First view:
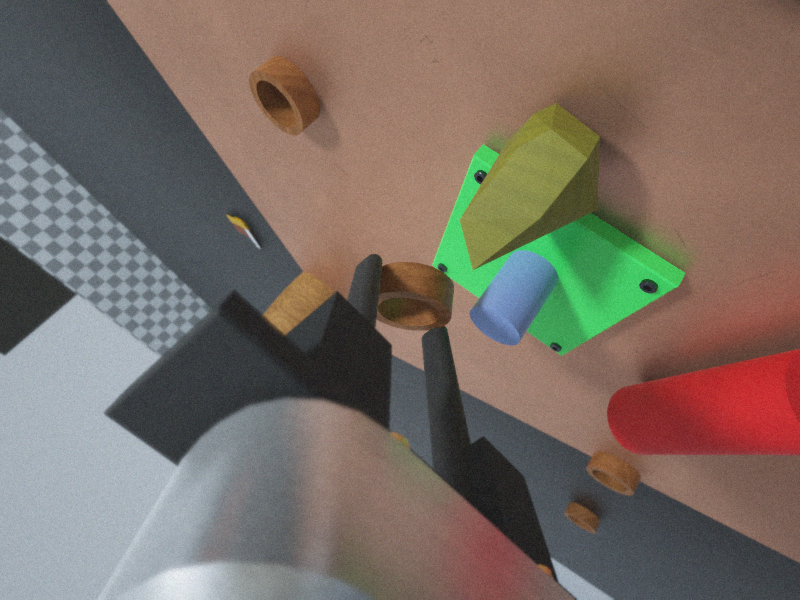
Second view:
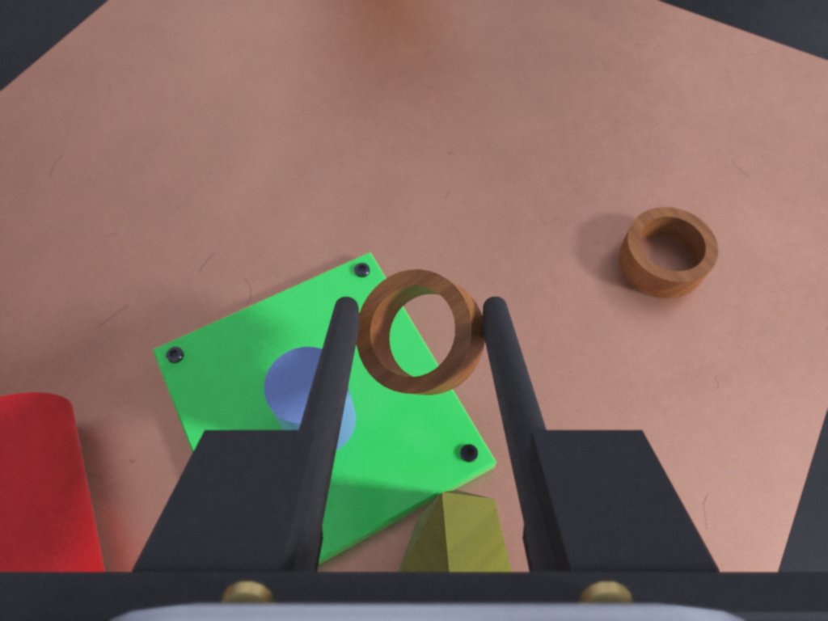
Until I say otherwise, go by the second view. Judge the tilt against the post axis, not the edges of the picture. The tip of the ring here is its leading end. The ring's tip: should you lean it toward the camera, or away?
toward
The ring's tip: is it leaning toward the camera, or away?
away
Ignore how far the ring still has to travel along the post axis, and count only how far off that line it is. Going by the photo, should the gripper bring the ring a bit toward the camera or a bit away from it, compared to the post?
A bit toward the camera, 3 mm.
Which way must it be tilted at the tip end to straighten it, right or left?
left
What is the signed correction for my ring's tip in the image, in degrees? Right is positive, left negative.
-25°
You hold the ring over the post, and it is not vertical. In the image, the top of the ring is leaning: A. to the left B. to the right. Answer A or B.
A
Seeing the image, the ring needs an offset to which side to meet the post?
The left
